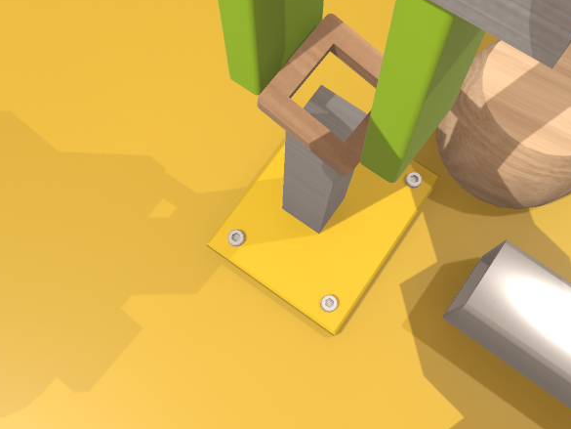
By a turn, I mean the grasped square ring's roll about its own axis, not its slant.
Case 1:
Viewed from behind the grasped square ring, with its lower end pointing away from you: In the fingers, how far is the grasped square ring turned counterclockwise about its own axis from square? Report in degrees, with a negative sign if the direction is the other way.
-2.9
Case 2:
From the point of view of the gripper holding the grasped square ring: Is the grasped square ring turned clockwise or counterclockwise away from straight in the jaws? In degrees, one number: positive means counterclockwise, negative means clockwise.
-2.9
